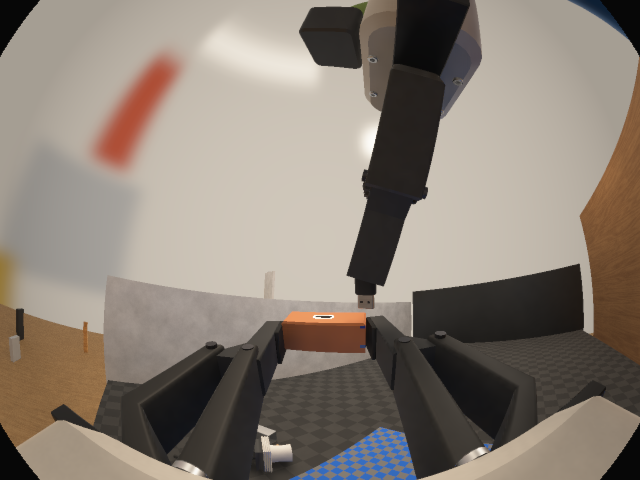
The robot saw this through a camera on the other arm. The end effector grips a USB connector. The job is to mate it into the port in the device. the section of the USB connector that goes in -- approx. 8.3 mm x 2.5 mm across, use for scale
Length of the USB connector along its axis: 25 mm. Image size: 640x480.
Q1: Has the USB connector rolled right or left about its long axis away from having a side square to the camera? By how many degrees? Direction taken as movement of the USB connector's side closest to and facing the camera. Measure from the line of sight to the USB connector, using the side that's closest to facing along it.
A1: Can't tell exactly from this view: somewhere between 28 deg left and 0 deg. I'd look again from closer, or from another side.

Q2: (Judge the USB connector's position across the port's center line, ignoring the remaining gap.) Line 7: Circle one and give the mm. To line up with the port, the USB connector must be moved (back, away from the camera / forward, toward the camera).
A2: Back, away from the camera, 3 mm

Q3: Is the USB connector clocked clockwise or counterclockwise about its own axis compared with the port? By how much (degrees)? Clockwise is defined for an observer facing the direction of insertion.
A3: Hard to tell from this view: probably between 40 deg clockwise and 12 deg clockwise. A closer look or another angle would help.

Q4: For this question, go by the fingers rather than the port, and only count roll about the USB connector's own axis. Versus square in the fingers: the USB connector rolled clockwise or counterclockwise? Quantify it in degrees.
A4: Unclear from this view: probably between 35 deg clockwise and 7 deg clockwise. I'd look again from closer, or from another side.

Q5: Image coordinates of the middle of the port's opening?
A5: x=323, y=316

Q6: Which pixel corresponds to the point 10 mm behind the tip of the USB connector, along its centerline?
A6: x=365, y=288

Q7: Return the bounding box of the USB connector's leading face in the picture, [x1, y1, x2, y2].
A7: [357, 307, 374, 309]

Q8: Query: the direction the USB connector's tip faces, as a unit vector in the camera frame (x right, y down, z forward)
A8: [0.04, 1.00, -0.06]

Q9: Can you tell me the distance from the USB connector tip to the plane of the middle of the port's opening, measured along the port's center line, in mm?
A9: 5 mm

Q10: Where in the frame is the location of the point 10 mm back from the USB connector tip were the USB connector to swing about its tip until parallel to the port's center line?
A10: x=365, y=288

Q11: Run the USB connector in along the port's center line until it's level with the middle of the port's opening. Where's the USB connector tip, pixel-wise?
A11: x=366, y=316

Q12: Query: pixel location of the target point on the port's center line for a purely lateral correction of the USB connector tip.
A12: x=322, y=308
